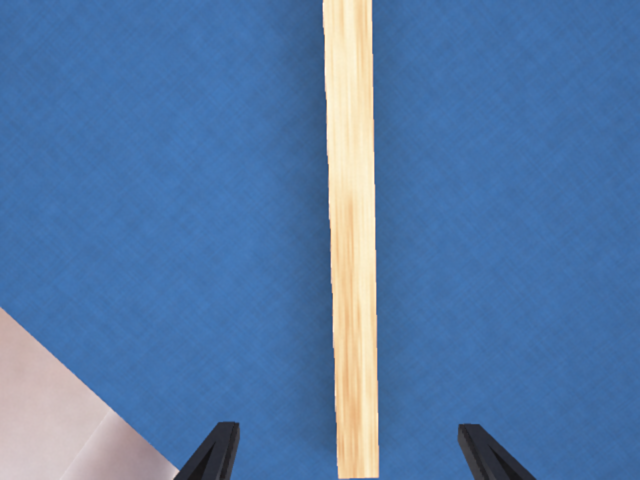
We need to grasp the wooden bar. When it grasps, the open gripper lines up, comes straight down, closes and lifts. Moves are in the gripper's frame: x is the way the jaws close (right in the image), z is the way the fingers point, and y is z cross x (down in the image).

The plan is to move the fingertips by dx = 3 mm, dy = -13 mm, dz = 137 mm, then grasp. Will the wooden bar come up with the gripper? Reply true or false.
false
